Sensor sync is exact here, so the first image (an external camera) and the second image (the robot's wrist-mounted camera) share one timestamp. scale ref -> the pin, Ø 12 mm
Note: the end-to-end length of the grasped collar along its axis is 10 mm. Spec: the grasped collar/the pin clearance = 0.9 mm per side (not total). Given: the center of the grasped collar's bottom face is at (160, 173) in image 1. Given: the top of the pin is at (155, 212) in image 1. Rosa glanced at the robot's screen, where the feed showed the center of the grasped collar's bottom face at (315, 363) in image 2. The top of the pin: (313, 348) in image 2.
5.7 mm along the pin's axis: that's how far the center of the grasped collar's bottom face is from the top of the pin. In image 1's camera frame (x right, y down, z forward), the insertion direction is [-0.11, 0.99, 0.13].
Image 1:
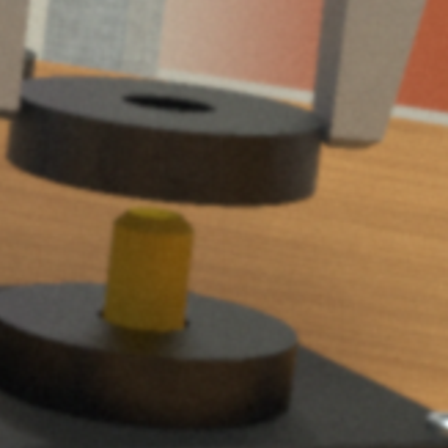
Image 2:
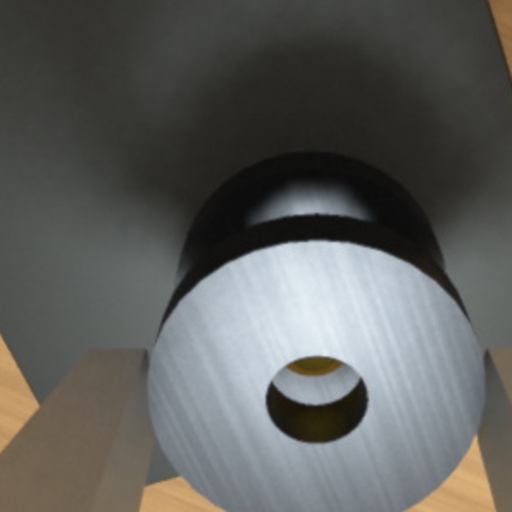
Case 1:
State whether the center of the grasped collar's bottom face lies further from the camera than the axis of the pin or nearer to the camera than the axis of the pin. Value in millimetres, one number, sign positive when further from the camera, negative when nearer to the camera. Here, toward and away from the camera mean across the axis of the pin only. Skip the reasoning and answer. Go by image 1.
0.6
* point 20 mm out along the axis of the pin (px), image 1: (170, 77)
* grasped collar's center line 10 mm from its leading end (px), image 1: (168, 106)
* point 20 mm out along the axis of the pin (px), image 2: (315, 420)
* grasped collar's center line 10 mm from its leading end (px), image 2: (317, 399)
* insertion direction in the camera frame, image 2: [-0.01, -0.45, 0.89]
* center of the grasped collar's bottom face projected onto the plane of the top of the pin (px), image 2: (315, 344)
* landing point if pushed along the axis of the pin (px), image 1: (156, 212)
